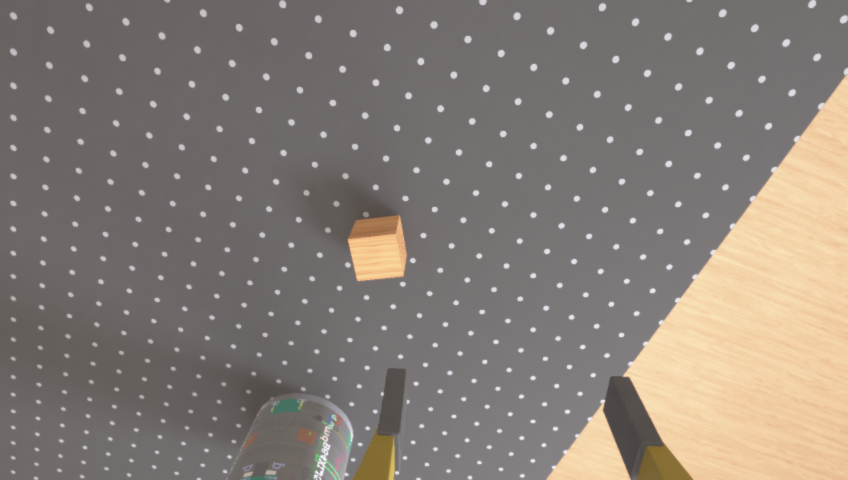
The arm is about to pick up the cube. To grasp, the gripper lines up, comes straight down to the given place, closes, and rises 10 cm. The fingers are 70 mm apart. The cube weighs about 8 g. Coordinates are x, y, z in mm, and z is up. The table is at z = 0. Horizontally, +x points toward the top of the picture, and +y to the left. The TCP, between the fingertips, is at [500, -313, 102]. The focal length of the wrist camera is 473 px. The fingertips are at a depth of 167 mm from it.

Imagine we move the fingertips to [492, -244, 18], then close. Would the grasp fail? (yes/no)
yes

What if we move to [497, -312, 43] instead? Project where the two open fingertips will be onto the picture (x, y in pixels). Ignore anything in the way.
[413, 302] and [563, 306]

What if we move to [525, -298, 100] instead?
[362, 323] and [571, 330]
